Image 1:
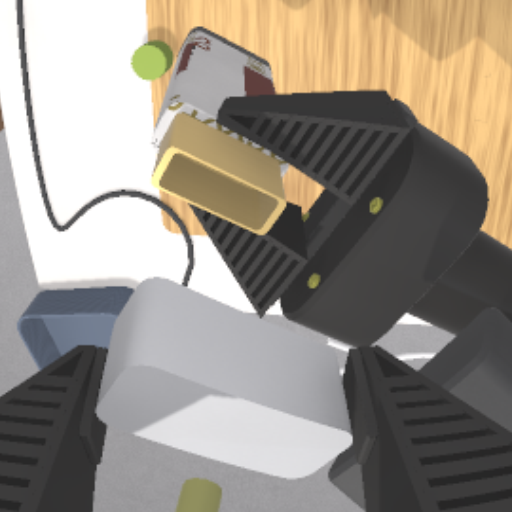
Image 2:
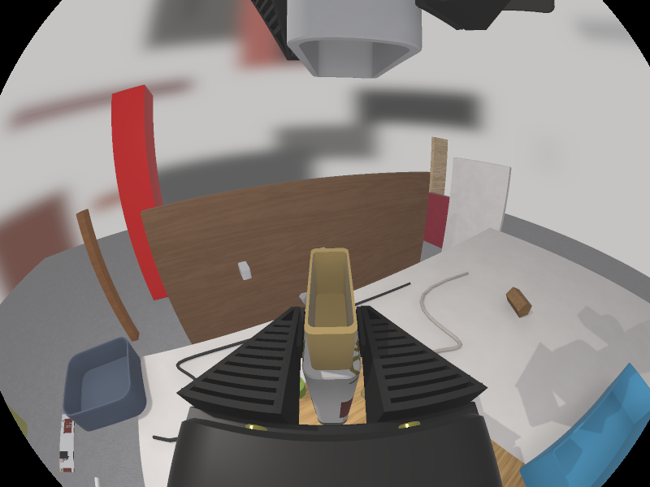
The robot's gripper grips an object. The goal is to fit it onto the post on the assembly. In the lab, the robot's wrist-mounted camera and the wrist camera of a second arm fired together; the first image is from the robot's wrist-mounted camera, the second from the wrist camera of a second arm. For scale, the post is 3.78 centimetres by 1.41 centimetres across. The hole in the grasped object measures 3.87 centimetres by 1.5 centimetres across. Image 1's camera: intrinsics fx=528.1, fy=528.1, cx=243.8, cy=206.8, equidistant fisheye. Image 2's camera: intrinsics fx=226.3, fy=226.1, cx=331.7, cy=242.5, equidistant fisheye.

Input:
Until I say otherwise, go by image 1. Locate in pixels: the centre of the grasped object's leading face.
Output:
[228, 345]

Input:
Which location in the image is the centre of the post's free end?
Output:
[219, 193]

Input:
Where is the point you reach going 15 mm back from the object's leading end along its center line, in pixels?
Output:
[228, 409]

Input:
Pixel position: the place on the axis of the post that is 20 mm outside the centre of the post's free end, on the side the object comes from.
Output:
[217, 235]

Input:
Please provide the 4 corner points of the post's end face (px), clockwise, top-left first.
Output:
[169, 144], [289, 202], [263, 237], [148, 184]

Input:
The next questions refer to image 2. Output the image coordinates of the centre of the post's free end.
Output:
[330, 283]

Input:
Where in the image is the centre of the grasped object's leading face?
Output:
[348, 65]

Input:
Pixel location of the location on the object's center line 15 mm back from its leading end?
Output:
[348, 4]

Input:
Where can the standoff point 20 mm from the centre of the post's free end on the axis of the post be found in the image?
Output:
[329, 228]

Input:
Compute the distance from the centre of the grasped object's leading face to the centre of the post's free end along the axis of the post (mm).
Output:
59.6 mm

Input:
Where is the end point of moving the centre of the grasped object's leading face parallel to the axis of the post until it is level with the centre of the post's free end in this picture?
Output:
[343, 285]

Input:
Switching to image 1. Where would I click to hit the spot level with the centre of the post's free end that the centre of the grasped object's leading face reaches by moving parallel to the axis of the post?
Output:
[229, 183]

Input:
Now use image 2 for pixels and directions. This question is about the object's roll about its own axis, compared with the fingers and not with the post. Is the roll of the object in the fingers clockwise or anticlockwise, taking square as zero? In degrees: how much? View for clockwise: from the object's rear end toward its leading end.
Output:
Clockwise, 30.5°

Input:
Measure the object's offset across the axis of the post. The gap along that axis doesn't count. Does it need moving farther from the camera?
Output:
Yes.

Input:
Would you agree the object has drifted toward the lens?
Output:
Yes

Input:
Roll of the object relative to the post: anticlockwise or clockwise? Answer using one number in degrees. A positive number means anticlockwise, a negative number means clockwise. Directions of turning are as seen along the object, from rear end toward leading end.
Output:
-2.0

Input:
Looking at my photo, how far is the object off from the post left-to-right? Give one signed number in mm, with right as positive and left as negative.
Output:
+4.3 mm

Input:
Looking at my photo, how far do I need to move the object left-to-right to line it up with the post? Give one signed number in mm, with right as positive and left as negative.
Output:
-4.3 mm

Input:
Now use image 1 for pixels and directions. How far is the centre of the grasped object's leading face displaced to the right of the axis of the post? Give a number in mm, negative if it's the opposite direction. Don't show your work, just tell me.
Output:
+2.8

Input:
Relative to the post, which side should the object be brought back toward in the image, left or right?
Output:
Left
